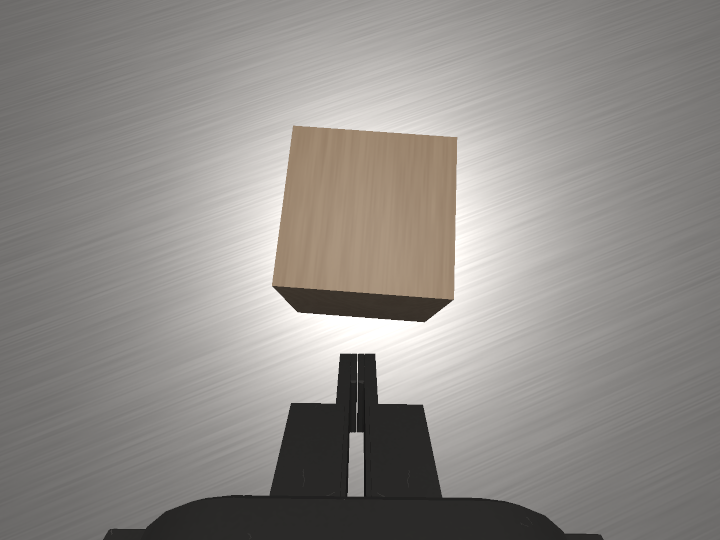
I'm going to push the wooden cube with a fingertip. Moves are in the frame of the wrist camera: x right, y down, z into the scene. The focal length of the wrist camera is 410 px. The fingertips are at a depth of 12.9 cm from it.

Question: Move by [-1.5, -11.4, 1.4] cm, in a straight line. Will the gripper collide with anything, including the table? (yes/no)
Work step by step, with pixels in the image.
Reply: Path of the gripper's tip: [357, 377] to [315, 39]
Height above the table: 3.0 cm to 4.4 cm
After 1.6 cm, a finger hits the wooden cube at [368, 300].
Answer: yes
